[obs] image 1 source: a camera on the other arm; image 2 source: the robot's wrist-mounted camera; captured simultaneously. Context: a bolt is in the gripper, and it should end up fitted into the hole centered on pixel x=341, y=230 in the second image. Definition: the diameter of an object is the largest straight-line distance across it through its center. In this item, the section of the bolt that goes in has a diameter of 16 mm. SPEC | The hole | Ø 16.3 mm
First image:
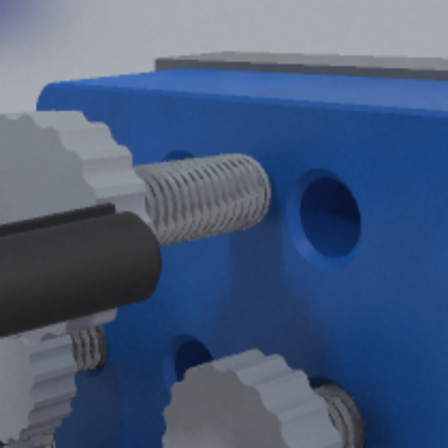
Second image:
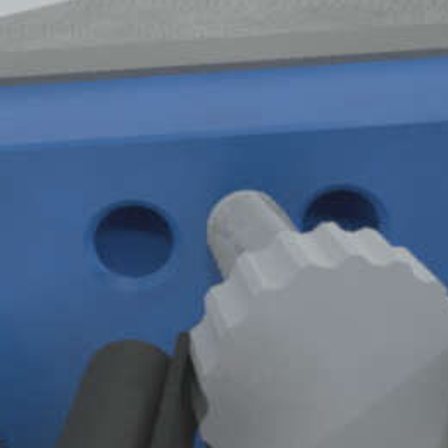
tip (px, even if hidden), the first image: (241, 190)
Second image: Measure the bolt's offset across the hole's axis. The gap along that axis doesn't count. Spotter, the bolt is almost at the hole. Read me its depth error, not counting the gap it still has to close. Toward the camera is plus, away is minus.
+5.8 mm
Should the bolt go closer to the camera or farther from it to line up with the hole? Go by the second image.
Farther
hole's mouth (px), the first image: (322, 219)
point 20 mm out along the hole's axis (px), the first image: (248, 236)
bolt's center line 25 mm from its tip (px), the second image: (274, 277)
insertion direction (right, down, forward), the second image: [-0.06, -0.24, 0.97]
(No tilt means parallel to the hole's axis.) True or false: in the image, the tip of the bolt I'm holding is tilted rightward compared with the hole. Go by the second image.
False
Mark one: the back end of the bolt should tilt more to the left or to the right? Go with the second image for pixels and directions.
left
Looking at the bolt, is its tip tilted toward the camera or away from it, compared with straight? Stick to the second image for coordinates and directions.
away
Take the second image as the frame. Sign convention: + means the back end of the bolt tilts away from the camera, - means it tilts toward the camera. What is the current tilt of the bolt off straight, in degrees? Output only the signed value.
-3
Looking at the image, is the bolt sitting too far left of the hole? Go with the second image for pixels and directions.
Yes
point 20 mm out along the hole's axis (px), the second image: (355, 278)
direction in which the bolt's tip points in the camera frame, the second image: [-0.25, -0.15, 0.96]
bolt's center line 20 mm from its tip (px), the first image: (180, 201)
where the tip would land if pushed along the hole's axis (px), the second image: (244, 219)
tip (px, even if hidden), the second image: (244, 227)
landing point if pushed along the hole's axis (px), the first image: (253, 188)
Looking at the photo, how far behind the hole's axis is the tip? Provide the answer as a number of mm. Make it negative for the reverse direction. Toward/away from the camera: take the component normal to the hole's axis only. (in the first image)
17.9
